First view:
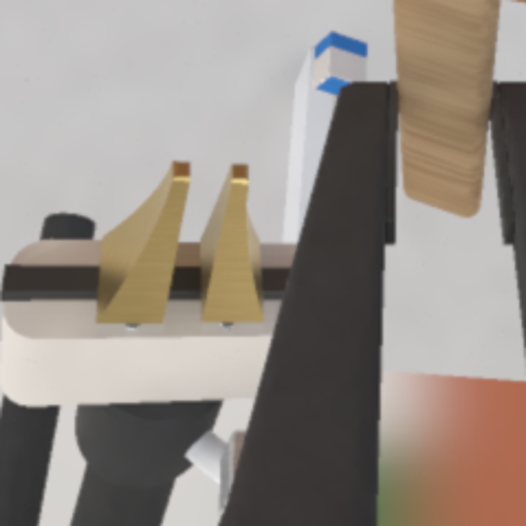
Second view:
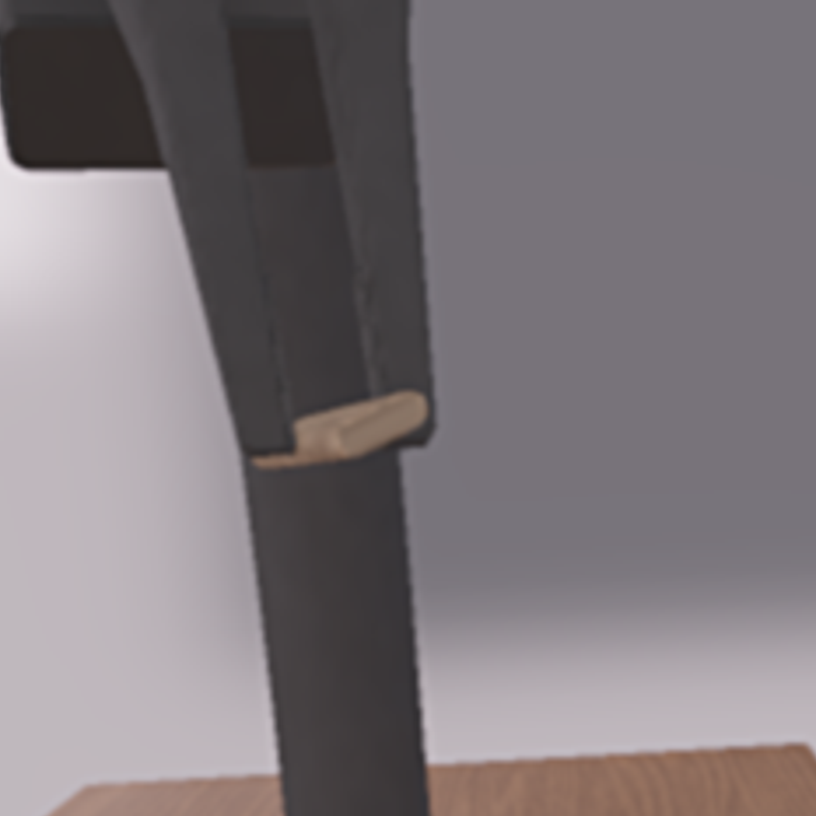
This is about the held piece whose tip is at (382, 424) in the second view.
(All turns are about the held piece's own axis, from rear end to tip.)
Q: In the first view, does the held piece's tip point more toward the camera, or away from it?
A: away
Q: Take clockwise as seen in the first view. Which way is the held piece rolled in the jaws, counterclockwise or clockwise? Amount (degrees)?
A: clockwise, 21 degrees
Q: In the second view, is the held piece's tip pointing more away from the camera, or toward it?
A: toward
